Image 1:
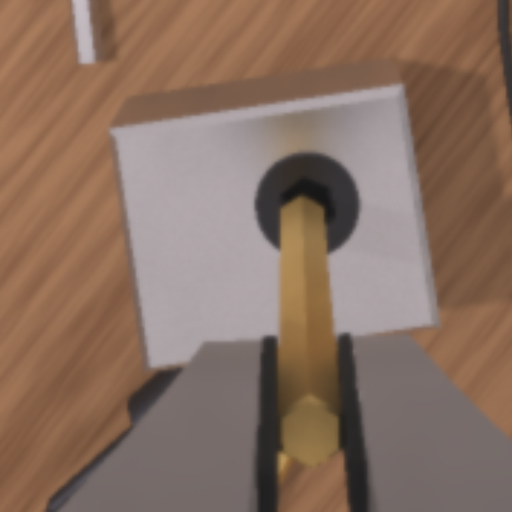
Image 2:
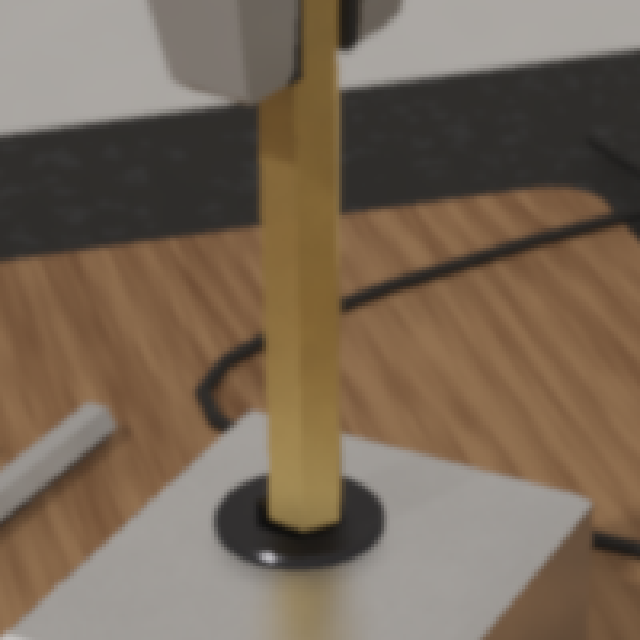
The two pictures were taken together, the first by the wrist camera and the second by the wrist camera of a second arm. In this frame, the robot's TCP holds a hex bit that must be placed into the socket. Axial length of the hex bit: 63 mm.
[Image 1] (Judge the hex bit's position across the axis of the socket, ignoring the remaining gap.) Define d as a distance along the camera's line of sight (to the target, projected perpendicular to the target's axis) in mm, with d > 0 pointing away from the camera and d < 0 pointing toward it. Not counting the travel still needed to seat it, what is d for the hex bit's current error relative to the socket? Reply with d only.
1.6
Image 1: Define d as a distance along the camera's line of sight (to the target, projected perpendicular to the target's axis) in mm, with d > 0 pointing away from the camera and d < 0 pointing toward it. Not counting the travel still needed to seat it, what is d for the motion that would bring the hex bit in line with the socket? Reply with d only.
-1.6
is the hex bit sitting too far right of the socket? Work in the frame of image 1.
no
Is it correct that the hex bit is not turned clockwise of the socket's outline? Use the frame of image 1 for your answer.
No
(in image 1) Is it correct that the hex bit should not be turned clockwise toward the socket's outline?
Yes
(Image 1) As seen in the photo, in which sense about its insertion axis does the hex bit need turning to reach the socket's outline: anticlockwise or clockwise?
anticlockwise
